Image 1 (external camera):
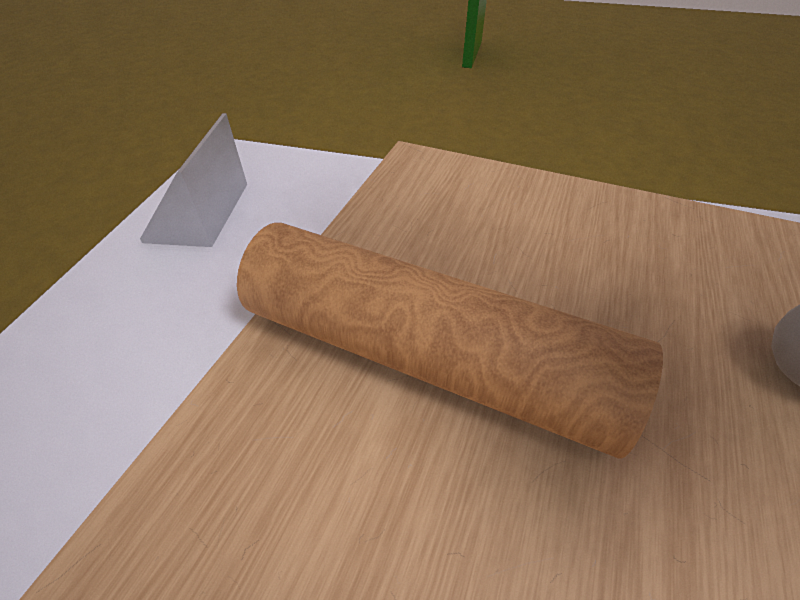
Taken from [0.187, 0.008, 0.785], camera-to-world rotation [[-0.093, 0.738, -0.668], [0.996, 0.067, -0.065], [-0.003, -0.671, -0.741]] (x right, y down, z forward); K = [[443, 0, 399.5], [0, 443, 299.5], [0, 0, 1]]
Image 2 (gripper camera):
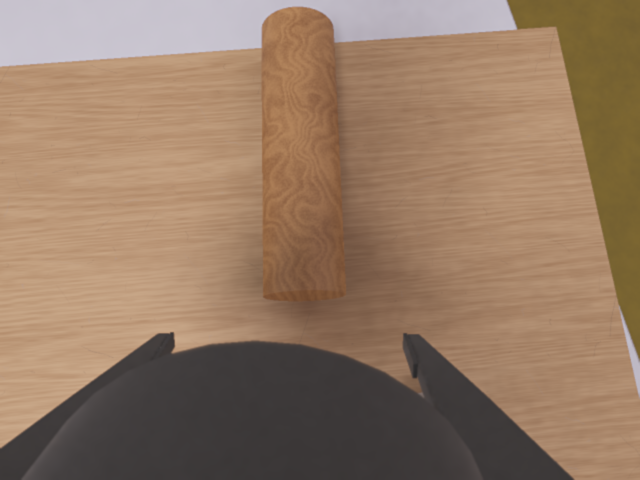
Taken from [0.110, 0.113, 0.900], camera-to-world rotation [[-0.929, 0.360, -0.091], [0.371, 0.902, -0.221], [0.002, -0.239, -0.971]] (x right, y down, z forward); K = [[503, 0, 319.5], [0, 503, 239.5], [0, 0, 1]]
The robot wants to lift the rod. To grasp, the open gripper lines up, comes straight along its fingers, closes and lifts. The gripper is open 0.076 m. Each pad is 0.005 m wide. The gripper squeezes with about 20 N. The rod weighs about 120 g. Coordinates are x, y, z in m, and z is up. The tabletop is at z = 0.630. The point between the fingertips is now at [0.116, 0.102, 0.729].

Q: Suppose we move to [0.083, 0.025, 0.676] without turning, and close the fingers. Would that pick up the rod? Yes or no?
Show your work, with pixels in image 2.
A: Open fingertips: [222, 164] and [382, 165]
Their height above the table: 0.046 m
Way in: clear.
Between the pads: nothing. They close 0.004 m short of it.
Answer: No

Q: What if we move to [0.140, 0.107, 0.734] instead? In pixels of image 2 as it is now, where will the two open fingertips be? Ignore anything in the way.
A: [103, 382] and [342, 383]

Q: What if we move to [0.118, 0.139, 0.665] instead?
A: [237, 427] and [409, 427]

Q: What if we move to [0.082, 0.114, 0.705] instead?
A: [287, 338] and [486, 339]

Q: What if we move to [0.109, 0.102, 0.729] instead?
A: [196, 330] and [423, 331]

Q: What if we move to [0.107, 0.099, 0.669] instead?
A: [230, 332] and [397, 333]

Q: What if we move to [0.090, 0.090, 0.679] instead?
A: [254, 296] and [426, 297]
